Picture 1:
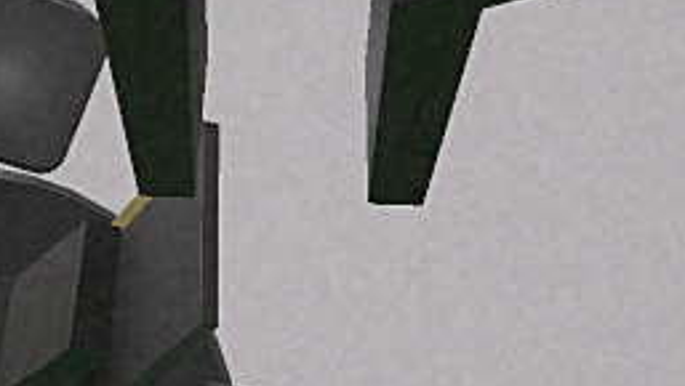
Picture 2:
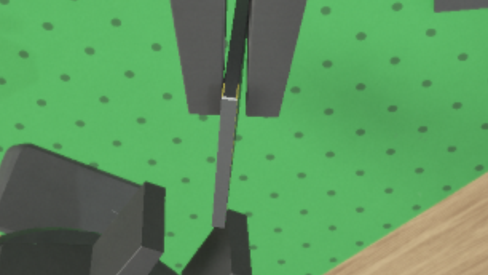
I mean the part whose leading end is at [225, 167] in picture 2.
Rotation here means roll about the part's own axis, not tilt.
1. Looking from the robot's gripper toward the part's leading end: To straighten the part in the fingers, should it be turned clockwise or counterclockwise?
counterclockwise
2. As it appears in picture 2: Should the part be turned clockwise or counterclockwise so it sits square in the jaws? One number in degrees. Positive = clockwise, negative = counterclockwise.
-4.2
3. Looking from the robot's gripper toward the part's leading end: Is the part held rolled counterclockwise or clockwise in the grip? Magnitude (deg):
4.2° clockwise
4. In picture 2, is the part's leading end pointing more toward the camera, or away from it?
away
